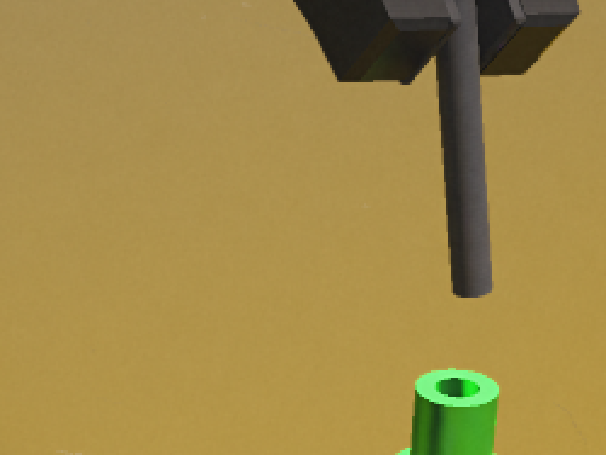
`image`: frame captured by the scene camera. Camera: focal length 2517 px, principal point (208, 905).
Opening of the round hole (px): (457, 387)
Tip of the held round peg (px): (472, 289)
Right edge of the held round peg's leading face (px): (493, 288)
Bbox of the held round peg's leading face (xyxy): [452, 281, 493, 298]
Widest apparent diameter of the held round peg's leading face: 41 px
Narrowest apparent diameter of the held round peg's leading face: 17 px
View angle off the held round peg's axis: 66°
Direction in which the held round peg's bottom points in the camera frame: [0.13, 0.79, 0.60]
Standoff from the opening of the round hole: 12.1 mm
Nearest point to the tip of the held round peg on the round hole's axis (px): (466, 280)
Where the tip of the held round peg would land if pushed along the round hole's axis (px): (463, 397)
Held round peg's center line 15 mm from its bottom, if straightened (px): (485, 146)
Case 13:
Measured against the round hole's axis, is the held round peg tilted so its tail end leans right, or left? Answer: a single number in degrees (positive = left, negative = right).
8
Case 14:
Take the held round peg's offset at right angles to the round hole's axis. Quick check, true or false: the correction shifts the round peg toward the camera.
False
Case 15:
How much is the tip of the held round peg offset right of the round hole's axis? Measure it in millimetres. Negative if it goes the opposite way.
0.7
